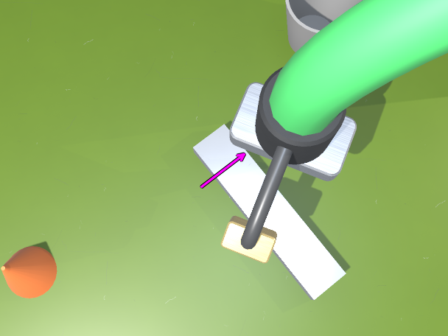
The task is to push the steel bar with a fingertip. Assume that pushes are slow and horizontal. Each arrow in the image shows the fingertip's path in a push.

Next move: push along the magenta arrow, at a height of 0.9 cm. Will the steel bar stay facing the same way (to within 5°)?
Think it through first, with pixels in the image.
The push goes from (201, 186) to (244, 154).
In the image, it goes mostly right.
The center of mass is at (266, 210).
The push's line passes above the center of mass.
Pushing right, above the center of mass, turns it clockwise.
Answer: No.
